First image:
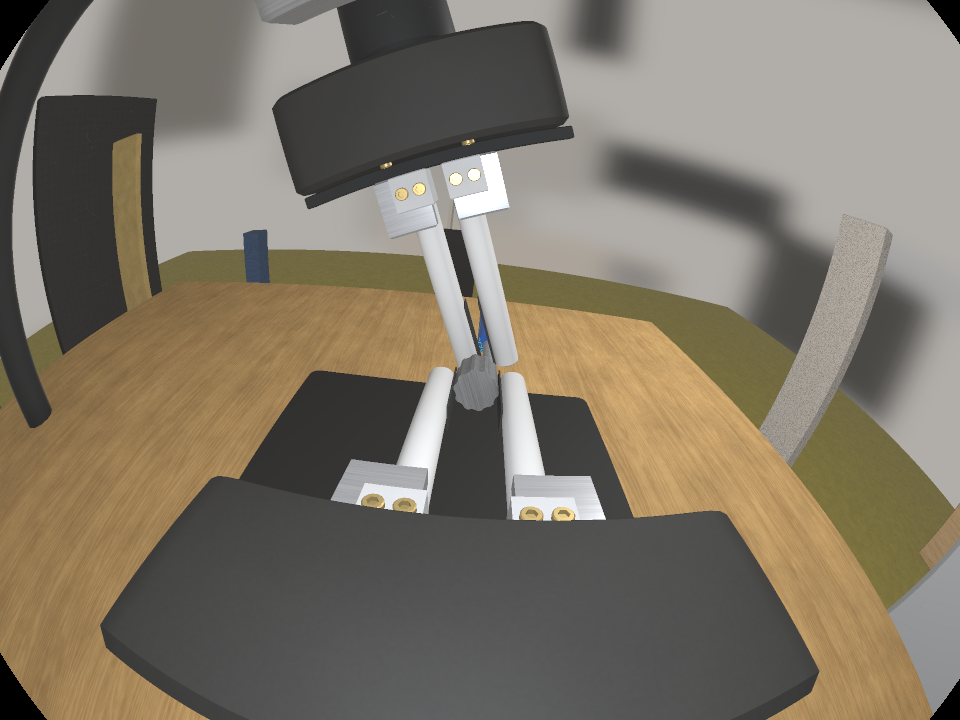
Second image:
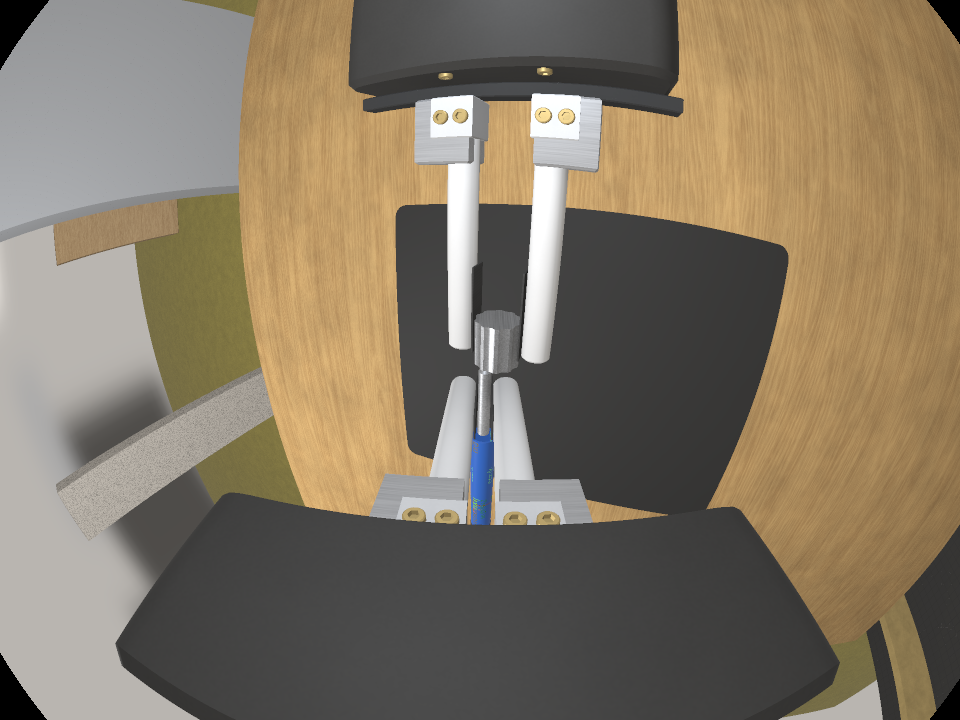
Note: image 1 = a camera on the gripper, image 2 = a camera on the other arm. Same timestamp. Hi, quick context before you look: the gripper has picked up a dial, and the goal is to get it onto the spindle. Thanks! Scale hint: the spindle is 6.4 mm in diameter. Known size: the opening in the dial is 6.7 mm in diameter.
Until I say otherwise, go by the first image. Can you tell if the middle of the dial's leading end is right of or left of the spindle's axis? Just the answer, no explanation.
left
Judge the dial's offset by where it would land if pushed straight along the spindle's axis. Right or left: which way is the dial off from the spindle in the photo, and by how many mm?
Left, 5.4 mm
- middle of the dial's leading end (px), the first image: [477, 373]
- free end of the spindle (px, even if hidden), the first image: [488, 370]
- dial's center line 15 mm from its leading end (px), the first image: [476, 385]
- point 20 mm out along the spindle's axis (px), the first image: [488, 386]
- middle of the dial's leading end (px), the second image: [496, 361]
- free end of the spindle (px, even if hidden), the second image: [485, 368]
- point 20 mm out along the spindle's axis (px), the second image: [486, 330]
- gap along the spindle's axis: 4.9 mm
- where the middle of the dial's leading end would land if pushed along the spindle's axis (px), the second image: [496, 370]
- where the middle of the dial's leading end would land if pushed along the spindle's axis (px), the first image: [477, 369]
